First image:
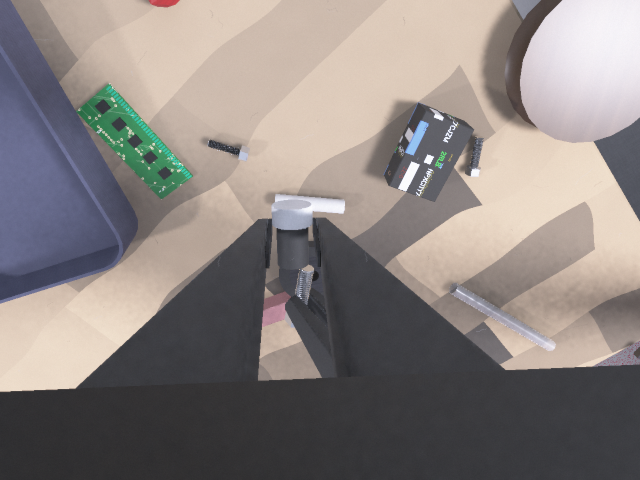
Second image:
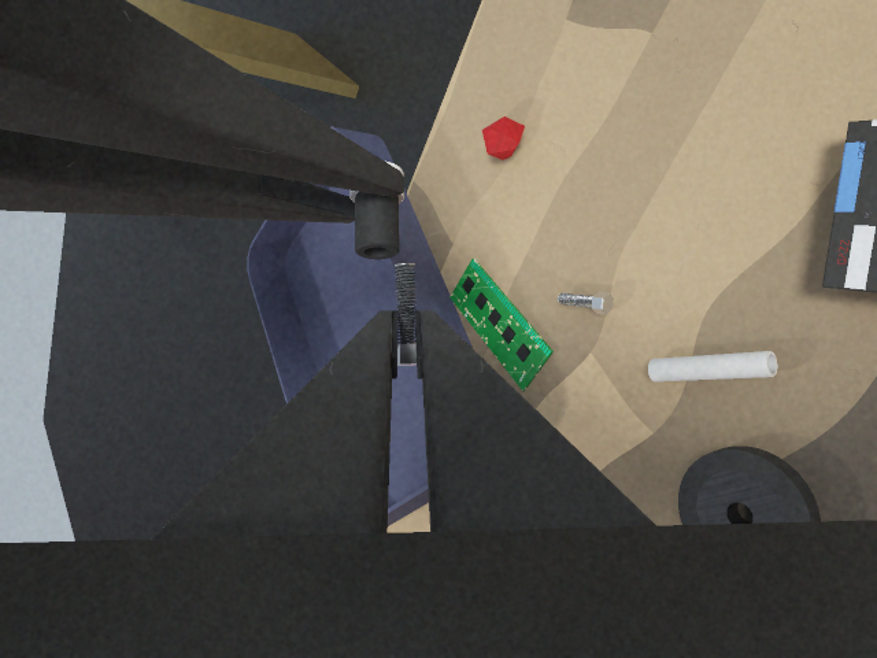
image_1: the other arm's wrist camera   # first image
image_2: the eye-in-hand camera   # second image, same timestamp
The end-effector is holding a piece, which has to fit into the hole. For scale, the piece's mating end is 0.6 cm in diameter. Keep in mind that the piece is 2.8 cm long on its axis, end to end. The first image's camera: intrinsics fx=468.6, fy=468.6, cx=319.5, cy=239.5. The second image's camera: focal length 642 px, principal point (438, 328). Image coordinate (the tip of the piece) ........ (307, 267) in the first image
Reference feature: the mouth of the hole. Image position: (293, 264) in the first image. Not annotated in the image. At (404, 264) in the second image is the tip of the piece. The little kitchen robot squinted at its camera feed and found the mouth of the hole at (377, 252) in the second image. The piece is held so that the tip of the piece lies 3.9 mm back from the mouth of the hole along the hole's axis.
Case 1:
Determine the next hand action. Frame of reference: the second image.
Swing the piece's tail end 13 degrees toward the viewer, pivoting on its tip. Move the piece 8 mm to the left and 1 mm away from the viewer. Then slide it straight in.

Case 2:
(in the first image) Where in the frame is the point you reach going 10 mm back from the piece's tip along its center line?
(303, 288)

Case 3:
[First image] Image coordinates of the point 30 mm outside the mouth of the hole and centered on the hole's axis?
(295, 331)

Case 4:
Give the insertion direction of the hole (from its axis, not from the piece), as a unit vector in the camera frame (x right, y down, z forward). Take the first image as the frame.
[0.00, -0.94, -0.33]

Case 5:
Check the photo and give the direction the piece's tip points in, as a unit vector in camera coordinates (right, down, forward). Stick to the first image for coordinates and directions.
[0.17, -0.87, -0.45]

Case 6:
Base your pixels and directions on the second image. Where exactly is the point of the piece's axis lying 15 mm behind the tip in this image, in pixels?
(406, 319)

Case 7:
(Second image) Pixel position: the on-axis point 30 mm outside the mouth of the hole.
(377, 358)

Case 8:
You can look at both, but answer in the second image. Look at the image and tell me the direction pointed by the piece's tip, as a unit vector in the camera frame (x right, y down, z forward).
[-0.03, -1.00, 0.02]

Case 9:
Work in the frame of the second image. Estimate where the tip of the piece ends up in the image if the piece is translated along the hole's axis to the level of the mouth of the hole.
(404, 250)

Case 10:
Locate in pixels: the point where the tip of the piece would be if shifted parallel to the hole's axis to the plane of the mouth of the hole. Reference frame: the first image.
(306, 258)

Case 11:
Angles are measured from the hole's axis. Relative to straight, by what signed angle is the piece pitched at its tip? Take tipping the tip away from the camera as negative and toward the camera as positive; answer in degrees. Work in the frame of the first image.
+9°

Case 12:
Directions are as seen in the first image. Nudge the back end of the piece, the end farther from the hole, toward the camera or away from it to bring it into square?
Toward the camera
